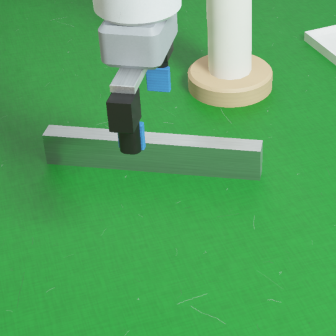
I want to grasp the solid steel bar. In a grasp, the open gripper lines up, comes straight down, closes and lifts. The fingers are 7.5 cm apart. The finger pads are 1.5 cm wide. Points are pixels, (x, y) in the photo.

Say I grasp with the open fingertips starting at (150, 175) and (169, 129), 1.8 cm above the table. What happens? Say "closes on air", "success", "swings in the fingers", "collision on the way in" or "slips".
success
